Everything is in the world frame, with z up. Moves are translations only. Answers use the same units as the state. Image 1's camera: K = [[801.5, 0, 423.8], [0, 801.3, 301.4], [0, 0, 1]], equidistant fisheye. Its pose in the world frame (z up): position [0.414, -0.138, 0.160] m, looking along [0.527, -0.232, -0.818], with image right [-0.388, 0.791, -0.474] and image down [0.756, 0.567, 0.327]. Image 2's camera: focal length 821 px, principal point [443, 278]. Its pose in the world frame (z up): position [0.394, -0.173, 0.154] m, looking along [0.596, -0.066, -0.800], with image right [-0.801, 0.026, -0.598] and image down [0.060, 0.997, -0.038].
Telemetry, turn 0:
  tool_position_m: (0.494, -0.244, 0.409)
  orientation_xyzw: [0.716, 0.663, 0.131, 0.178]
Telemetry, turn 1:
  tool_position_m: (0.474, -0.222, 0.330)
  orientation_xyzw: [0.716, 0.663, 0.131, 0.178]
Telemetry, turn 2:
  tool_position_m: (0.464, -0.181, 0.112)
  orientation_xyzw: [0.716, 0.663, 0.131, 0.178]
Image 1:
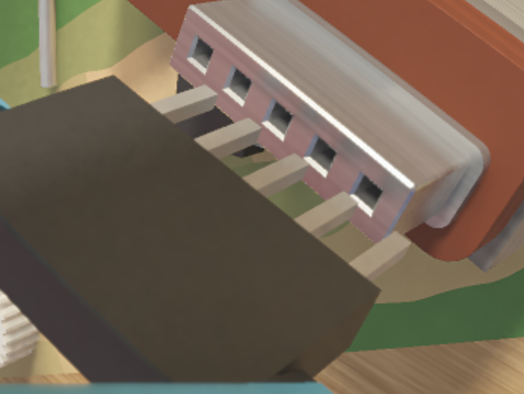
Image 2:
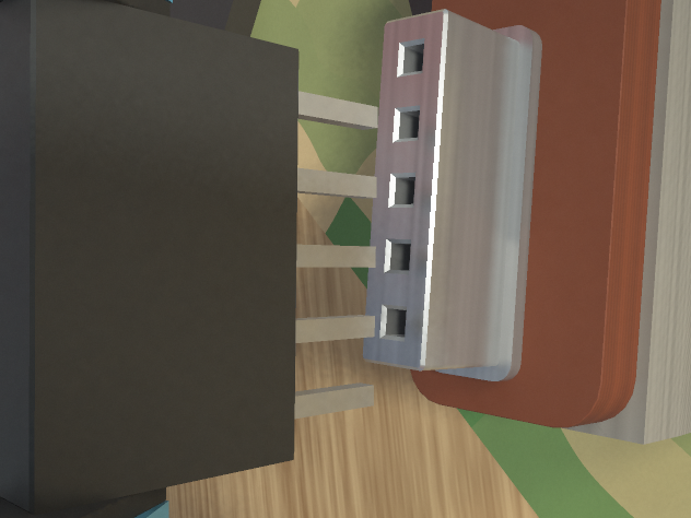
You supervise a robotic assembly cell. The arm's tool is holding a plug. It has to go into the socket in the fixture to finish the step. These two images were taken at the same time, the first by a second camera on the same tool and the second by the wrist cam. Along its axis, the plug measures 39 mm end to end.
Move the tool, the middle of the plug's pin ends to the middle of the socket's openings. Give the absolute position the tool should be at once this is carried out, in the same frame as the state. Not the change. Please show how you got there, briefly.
Now at (0.464, -0.181, 0.112)
Move by (-0.001, -0.008, -0.005)
x: 0.464 - 0.001 = 0.463
y: -0.181 - 0.008 = -0.189
z: 0.112 - 0.005 = 0.107
Final answer: (0.463, -0.189, 0.107)

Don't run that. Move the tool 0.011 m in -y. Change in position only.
(0.000, -0.011, 0.000)
